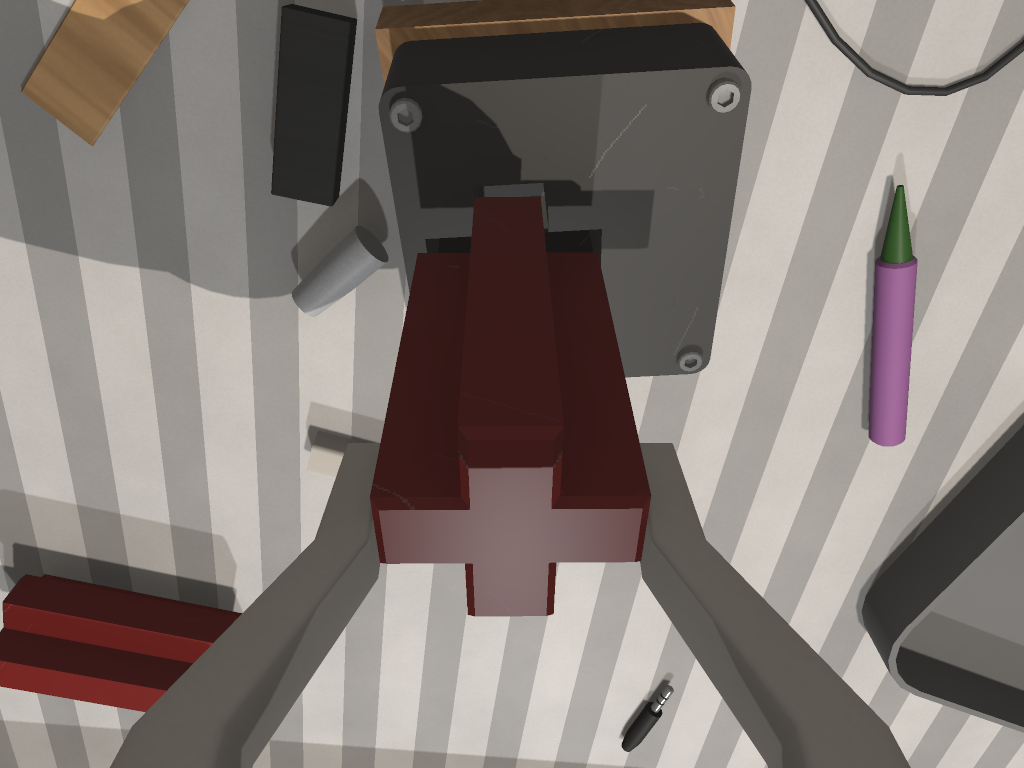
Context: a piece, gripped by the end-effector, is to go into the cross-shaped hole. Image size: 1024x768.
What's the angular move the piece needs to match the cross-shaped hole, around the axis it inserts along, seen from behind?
3 degrees counterclockwise

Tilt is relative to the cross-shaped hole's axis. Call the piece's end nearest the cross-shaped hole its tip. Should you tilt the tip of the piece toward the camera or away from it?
toward

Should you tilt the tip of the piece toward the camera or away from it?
toward

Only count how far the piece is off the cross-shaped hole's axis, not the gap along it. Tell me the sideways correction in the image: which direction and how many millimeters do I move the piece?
Right, 1.7 mm

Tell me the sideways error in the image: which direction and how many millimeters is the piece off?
Left, 1.7 mm

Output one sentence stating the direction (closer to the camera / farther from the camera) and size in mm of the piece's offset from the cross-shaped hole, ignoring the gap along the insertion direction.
The piece is 6.4 mm closer to the camera.
